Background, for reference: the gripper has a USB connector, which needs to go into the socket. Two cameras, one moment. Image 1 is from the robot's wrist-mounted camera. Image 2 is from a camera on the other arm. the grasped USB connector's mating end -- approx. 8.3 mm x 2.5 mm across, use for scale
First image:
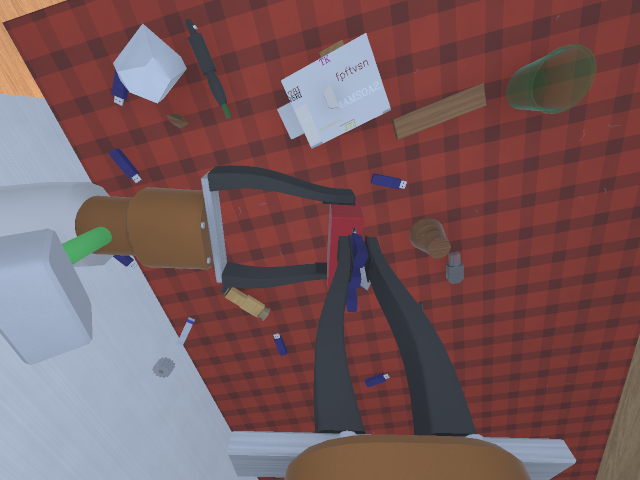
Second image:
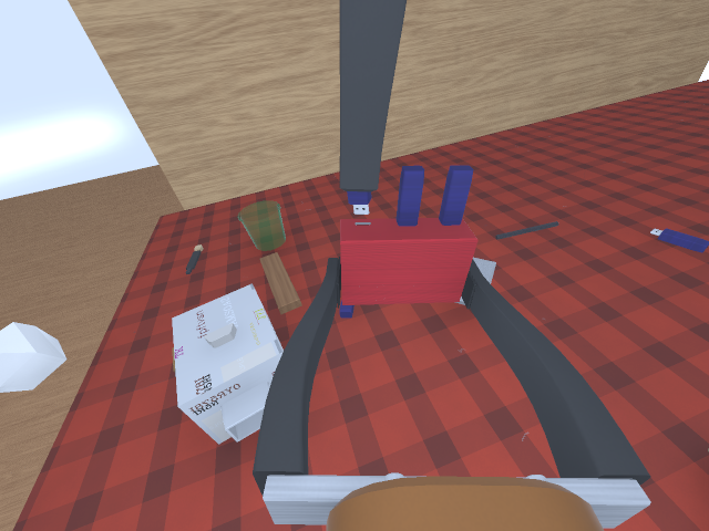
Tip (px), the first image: (353, 236)
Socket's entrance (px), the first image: (354, 232)
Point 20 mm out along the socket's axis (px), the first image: (357, 246)
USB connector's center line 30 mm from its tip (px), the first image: (358, 254)
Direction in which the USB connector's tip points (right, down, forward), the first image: [-0.01, -0.40, 0.91]
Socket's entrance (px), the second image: (362, 223)
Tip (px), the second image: (361, 213)
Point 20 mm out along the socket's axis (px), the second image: (363, 189)
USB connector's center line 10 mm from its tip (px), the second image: (359, 196)
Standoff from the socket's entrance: 7.2 mm
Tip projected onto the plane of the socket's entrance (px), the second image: (361, 225)
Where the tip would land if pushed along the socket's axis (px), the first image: (352, 231)
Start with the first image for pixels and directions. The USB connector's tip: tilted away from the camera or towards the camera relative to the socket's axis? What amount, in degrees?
Away, 6.9°
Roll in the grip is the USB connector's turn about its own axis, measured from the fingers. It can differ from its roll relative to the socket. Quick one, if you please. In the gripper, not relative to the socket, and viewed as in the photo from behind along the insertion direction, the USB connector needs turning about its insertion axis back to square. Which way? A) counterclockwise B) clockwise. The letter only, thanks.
A
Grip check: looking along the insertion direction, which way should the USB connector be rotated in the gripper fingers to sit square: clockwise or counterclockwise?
Counterclockwise
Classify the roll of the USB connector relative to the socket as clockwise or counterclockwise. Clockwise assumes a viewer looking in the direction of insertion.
Clockwise
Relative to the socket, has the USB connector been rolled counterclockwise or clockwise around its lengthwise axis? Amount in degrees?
Clockwise, 19.0°
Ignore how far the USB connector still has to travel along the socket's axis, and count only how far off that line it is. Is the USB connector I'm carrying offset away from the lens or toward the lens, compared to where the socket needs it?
It's offset toward the lens.
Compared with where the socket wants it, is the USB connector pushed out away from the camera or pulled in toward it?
Pulled in
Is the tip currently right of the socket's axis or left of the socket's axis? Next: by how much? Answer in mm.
Left, 1.6 mm
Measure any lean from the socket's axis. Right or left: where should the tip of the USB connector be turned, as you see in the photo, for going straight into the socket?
right
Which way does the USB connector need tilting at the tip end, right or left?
Right
